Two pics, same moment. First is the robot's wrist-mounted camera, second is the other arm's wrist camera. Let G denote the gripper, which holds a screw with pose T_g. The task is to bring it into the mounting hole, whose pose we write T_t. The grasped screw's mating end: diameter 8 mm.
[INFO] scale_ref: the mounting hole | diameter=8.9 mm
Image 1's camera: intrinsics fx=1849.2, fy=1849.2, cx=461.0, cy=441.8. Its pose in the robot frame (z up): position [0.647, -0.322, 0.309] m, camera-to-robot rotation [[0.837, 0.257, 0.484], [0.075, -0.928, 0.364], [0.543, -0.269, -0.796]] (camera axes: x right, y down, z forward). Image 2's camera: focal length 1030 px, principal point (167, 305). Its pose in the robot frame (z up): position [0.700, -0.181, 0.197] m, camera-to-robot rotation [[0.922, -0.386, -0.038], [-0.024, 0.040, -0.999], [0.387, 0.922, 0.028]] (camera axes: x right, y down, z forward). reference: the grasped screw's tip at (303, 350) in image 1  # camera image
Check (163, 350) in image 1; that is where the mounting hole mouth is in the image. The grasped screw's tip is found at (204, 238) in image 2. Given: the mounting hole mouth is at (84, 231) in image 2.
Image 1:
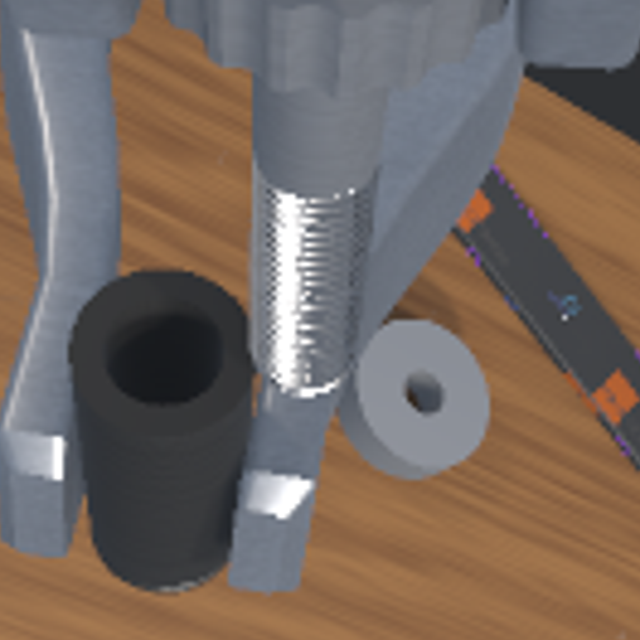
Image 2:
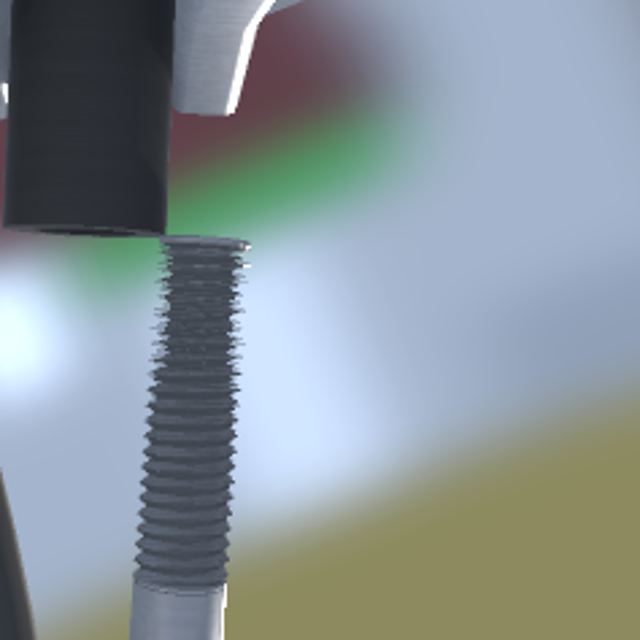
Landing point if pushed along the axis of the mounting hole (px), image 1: (302, 351)
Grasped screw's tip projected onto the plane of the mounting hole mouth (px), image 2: (205, 235)
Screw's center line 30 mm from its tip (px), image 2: (178, 599)
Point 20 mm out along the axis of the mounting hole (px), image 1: (161, 215)
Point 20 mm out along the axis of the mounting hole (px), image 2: (75, 468)
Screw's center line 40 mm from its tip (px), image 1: (325, 30)
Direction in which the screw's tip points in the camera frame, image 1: [-0.11, 0.39, 0.91]

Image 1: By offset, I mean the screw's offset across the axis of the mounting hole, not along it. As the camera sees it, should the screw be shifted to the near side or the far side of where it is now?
the near side
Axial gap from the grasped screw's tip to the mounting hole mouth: 0.3 mm

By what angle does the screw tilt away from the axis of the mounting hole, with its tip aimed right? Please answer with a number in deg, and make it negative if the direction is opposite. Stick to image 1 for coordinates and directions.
+1.8

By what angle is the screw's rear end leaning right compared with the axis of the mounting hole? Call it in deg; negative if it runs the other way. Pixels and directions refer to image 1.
-1.8

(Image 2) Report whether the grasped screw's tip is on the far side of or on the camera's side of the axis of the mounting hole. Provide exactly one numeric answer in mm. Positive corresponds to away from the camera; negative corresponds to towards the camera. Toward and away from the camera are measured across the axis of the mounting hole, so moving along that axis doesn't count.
-1.8

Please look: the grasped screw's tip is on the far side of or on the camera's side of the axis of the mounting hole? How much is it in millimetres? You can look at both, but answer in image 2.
Camera's side, 1.8 mm
